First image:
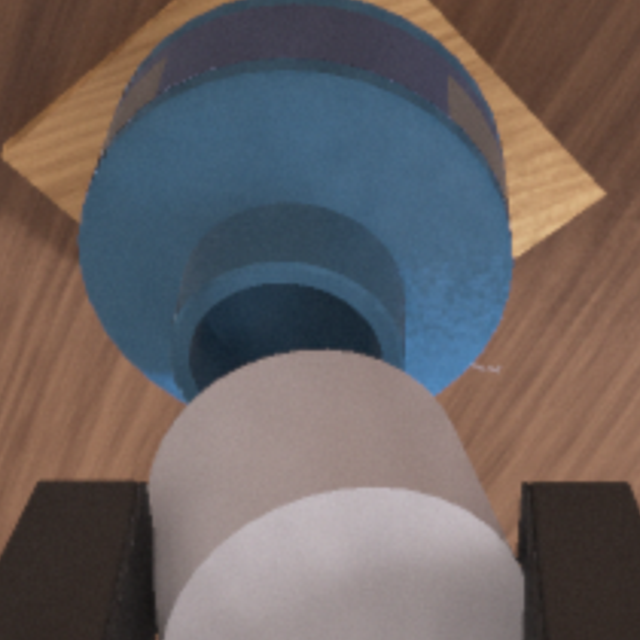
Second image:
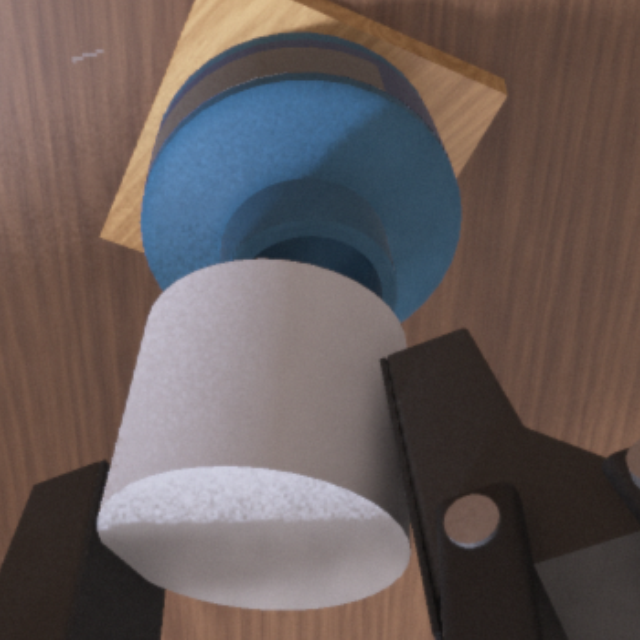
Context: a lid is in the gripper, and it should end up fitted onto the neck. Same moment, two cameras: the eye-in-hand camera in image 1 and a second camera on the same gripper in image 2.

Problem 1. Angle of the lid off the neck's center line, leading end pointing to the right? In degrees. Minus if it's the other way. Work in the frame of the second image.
7
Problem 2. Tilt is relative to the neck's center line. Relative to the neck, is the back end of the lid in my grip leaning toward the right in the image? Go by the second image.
No
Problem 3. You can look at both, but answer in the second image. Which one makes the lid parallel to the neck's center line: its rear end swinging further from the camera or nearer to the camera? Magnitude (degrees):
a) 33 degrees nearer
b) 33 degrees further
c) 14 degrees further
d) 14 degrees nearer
d
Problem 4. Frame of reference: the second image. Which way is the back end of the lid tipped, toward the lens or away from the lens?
Away from the lens
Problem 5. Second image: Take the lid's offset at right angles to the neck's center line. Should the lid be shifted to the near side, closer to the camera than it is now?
No
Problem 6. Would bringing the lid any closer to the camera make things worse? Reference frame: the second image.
Yes
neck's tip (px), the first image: [286, 362]
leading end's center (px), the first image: [308, 490]
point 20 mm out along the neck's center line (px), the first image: [272, 488]
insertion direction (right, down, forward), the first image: [-0.02, -0.58, 0.81]
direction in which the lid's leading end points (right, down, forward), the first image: [-0.22, -0.42, 0.88]
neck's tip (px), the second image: [308, 299]
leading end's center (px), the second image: [276, 345]
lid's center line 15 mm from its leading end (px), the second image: [263, 452]
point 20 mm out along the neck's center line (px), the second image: [317, 395]
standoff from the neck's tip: 14.6 mm
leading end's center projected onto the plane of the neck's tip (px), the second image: [273, 278]
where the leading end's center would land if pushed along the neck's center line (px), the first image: [315, 400]
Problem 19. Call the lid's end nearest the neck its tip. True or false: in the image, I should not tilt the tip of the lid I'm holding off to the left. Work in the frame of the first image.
True
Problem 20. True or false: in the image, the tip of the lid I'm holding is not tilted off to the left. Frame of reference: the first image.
False
